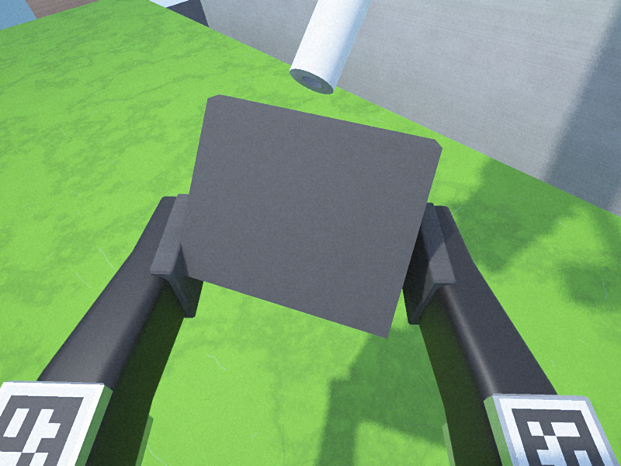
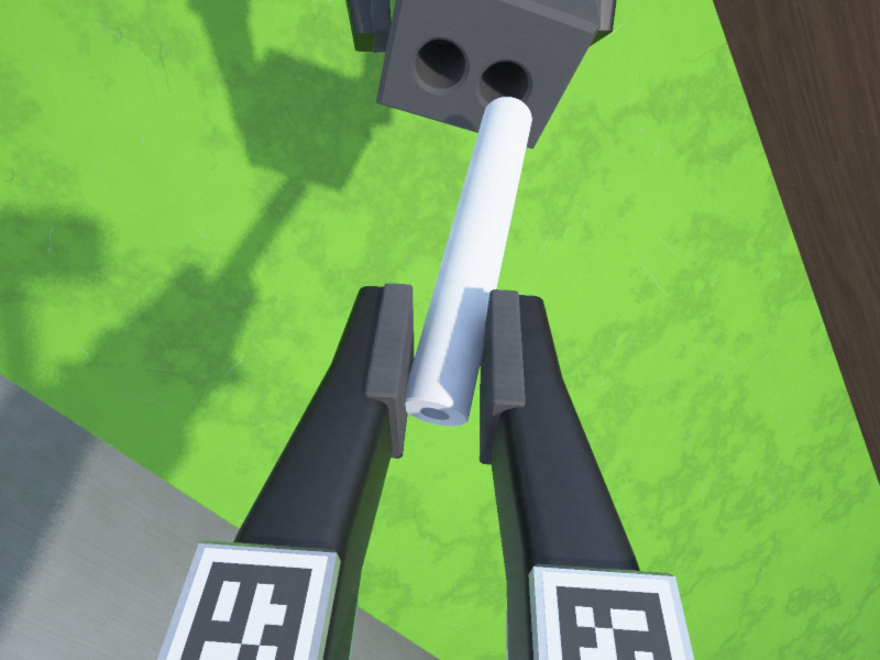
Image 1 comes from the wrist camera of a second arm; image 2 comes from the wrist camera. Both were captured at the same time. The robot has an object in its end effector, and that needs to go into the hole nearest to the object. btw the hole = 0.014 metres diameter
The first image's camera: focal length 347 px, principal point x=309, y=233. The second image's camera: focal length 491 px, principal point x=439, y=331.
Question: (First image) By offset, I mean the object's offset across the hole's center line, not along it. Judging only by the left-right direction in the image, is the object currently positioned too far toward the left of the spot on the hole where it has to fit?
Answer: Yes

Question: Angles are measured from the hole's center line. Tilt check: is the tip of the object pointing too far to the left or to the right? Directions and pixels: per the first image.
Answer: left

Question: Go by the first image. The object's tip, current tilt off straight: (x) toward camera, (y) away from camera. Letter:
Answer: x

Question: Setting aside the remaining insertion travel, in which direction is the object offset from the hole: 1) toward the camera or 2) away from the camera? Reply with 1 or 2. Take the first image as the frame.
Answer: 2

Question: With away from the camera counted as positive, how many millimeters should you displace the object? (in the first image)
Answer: -1.2 mm
